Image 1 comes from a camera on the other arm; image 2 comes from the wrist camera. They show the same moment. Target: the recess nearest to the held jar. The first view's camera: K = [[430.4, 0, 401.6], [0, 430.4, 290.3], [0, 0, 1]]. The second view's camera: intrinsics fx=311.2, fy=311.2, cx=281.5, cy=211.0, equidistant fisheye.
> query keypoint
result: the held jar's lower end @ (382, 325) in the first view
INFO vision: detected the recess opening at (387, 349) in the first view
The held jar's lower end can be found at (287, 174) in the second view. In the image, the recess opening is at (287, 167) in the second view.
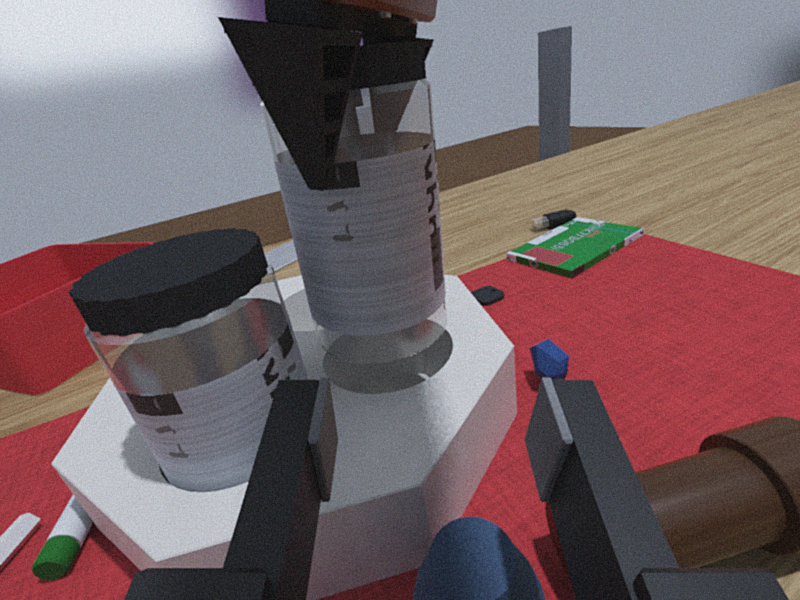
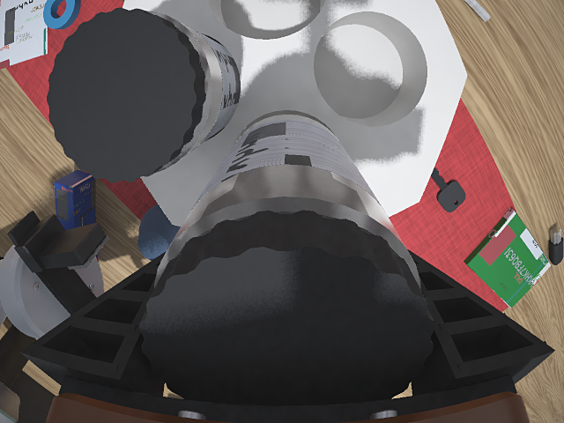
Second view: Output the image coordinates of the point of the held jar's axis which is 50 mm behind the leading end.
(287, 216)

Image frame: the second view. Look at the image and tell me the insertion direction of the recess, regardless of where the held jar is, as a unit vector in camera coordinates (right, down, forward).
[0.01, -0.39, 0.92]

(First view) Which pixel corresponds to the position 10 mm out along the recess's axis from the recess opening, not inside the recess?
(384, 333)

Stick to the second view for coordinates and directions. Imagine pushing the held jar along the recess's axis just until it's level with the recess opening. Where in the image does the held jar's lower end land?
(287, 167)

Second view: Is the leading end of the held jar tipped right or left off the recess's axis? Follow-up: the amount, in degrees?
0°

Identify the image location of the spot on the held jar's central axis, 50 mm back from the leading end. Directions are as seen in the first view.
(367, 230)

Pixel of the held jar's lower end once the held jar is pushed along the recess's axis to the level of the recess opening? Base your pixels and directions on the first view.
(387, 349)

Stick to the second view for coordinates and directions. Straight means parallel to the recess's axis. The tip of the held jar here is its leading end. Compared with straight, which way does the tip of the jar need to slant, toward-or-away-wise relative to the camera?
Away from the camera

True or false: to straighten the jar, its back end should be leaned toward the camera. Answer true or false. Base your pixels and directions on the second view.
true
